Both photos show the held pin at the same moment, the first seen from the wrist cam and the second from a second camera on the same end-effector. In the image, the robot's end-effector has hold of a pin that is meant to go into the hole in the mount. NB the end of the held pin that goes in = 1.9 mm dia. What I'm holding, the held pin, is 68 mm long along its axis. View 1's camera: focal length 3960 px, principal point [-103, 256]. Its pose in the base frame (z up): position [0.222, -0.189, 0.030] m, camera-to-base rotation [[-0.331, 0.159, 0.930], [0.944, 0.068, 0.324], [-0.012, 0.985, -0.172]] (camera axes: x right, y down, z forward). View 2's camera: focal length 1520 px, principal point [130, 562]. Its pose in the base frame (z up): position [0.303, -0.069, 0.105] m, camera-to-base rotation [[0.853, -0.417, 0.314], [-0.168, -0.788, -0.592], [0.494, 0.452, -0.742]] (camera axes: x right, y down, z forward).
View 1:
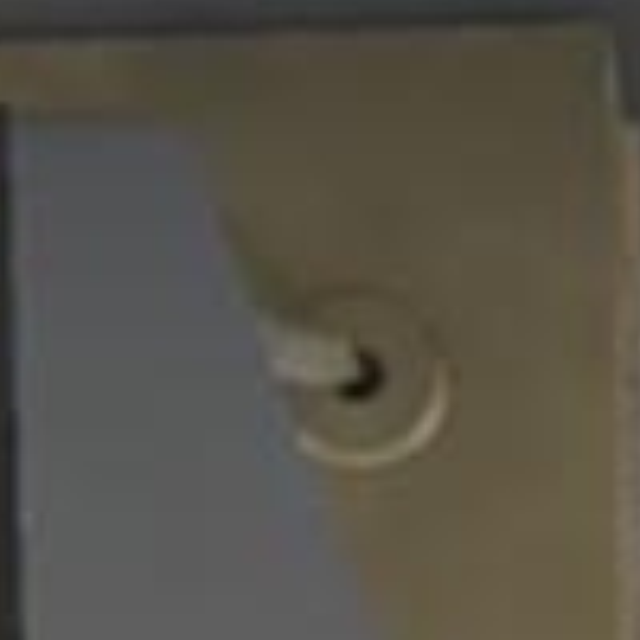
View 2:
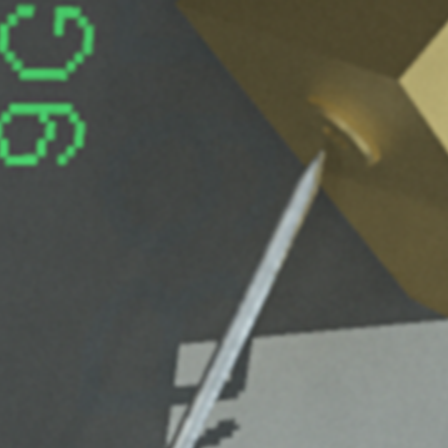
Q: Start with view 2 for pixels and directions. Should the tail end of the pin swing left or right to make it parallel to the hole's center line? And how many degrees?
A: 15° left

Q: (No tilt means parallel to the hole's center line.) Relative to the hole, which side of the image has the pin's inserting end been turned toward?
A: Left

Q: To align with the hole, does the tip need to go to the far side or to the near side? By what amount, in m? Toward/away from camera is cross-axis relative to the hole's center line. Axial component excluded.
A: 0.0001 m to the far side

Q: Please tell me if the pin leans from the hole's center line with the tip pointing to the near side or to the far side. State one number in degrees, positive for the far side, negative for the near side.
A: -11

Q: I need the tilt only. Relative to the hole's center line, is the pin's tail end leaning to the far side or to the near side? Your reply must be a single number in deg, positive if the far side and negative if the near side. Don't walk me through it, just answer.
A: 11
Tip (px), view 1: [357, 370]
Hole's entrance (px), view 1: [358, 376]
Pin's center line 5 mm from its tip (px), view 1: [307, 355]
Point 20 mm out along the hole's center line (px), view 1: [309, 299]
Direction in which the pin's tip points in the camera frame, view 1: [0.51, 0.15, 0.85]
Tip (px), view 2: [322, 151]
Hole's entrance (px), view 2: [335, 137]
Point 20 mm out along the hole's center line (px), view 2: [176, 326]
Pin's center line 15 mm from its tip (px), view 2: [241, 319]
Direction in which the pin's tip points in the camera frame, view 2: [0.42, -0.87, -0.24]
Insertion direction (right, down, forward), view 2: [0.64, -0.76, -0.04]
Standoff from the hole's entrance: 0.0015 m
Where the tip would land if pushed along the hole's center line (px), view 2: [334, 136]
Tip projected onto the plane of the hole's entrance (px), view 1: [361, 376]

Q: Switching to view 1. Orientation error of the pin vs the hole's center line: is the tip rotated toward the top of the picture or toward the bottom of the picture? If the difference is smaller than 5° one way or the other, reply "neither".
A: neither
